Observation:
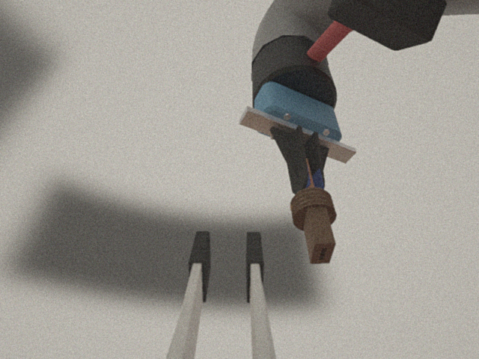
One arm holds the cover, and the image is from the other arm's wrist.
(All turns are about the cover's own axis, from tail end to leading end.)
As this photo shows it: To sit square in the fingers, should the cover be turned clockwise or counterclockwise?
Clockwise
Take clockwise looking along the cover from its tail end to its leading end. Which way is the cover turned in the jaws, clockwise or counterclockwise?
Clockwise
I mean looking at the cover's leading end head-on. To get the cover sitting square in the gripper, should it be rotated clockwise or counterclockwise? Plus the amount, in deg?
Clockwise, 25°
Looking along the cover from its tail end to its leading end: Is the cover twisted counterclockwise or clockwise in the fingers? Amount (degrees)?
Clockwise, 25°
